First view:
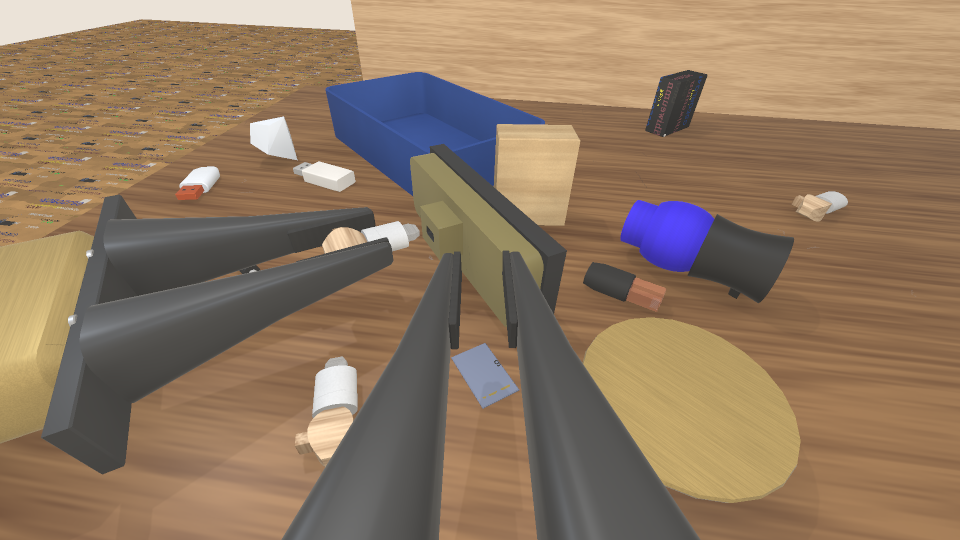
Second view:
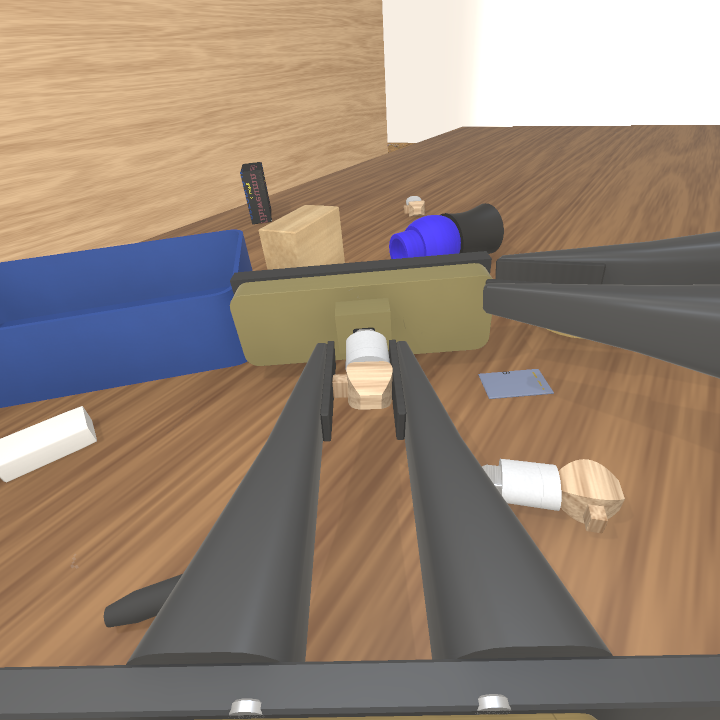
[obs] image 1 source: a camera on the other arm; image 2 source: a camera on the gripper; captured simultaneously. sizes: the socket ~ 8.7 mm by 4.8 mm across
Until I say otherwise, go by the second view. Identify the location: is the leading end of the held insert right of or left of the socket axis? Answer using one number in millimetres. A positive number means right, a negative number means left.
0

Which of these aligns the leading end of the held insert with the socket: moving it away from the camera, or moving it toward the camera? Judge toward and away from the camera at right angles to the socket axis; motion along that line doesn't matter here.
away

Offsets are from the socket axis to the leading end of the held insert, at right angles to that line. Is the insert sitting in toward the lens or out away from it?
in

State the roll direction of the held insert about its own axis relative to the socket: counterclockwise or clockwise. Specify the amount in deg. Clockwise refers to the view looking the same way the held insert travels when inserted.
clockwise, 3.5°
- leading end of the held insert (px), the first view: (417, 230)
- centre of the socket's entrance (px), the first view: (430, 233)
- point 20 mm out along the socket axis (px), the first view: (389, 244)
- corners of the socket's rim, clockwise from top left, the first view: (426, 224), (433, 234), (434, 242), (426, 233)
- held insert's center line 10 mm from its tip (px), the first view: (396, 235)
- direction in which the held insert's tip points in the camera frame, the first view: [0.87, -0.29, 0.40]
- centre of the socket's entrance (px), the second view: (364, 333)
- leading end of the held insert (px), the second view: (365, 332)
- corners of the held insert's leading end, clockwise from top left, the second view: (358, 329), (372, 329), (372, 335), (358, 336)
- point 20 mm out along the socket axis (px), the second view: (365, 362)
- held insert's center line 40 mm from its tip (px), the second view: (370, 399)
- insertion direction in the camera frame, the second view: [-0.02, -0.59, 0.81]
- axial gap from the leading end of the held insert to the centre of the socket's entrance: 6 mm
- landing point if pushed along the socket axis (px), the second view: (364, 324)
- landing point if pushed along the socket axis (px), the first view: (430, 226)
